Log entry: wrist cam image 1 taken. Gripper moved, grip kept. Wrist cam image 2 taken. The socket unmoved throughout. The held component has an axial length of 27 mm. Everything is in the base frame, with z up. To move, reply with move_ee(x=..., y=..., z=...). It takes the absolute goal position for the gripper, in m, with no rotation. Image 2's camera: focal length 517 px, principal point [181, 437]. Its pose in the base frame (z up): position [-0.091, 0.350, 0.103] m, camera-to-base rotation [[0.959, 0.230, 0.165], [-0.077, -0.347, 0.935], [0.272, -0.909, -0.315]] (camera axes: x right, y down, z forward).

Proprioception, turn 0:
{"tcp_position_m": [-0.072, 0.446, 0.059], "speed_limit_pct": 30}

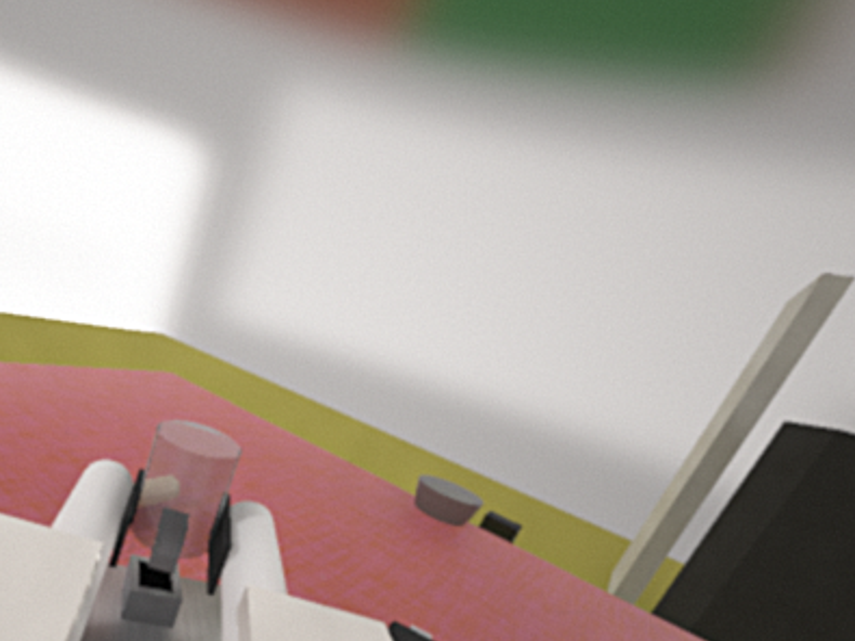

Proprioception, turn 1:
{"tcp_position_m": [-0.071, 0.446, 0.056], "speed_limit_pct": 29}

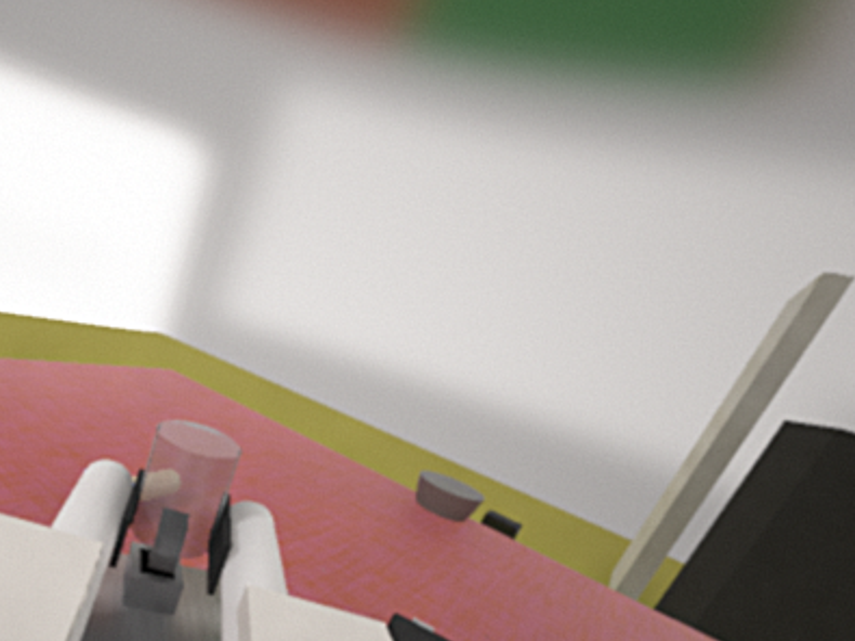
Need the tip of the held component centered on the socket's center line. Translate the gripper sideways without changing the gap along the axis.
move_ee(x=-0.072, y=0.445, z=0.056)
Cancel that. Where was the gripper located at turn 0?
[-0.072, 0.446, 0.059]
